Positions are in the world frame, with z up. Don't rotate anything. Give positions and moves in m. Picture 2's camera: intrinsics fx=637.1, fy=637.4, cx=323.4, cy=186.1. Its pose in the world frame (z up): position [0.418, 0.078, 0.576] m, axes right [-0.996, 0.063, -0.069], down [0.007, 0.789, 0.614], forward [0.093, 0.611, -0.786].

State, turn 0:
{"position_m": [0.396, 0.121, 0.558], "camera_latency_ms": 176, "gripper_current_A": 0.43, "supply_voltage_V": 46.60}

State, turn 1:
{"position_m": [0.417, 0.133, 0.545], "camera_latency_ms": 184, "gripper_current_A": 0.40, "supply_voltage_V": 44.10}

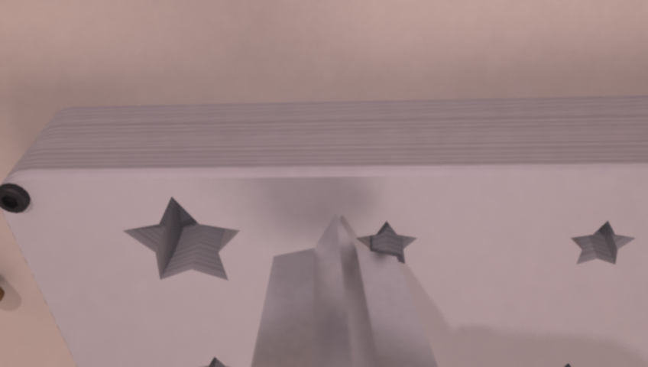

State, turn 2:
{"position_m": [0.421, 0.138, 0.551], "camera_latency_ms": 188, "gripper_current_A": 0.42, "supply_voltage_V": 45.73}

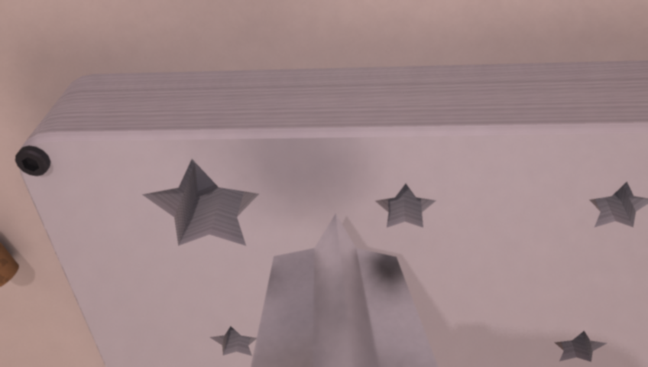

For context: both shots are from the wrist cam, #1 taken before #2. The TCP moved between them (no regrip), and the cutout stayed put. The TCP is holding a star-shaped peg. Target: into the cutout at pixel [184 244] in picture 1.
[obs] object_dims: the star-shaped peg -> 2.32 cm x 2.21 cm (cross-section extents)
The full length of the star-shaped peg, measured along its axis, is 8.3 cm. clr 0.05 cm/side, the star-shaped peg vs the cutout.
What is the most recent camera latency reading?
188 ms
